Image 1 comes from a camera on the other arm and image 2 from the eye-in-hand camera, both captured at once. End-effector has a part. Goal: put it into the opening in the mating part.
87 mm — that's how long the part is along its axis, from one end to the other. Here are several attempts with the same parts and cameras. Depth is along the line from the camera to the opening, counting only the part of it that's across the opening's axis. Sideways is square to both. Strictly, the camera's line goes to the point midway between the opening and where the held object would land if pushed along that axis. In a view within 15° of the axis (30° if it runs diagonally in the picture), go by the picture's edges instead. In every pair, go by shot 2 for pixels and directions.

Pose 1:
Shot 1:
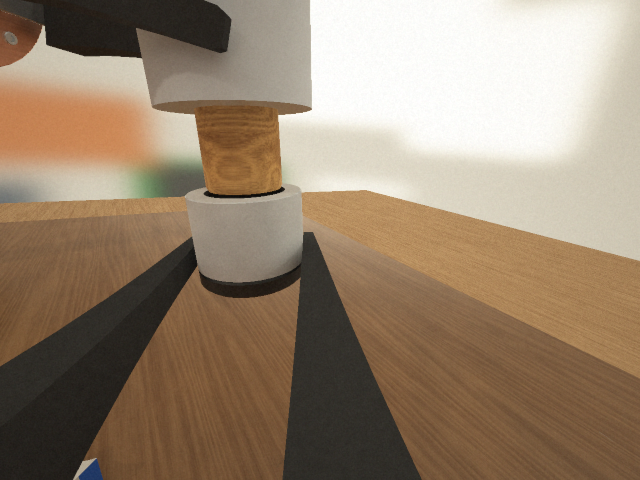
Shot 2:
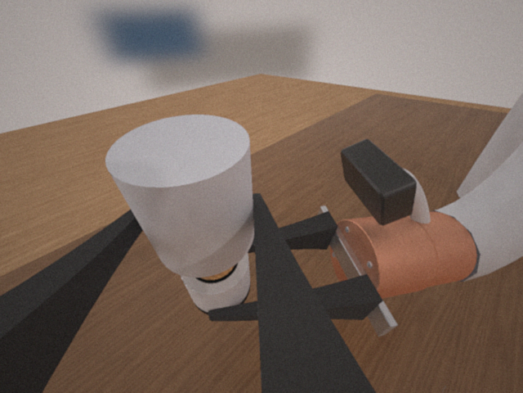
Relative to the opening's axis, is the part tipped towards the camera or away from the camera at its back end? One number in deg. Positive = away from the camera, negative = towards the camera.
0

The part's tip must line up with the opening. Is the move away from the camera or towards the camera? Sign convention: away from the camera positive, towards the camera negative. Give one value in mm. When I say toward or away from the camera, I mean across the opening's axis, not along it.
-0.2

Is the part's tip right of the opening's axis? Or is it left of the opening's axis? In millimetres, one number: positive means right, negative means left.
0.1

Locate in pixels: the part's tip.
(214, 259)

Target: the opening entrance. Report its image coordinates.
(214, 260)

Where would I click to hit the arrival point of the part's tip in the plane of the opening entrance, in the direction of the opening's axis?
(214, 260)

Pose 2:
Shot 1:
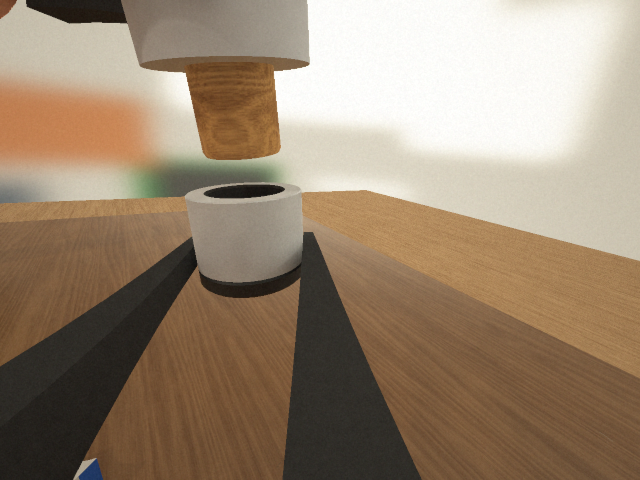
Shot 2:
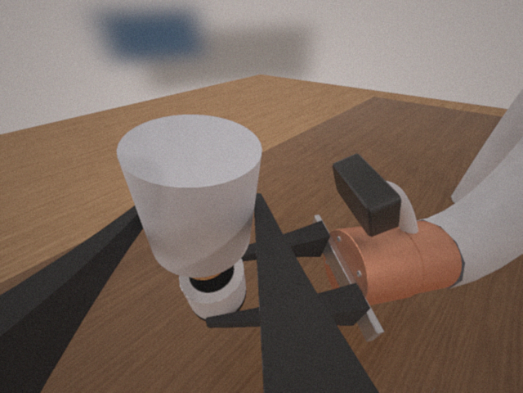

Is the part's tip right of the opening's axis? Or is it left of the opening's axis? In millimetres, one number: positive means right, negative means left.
-2.0

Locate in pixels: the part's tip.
(205, 259)

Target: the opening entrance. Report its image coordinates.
(211, 270)

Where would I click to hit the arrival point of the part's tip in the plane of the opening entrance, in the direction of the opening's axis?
(208, 270)
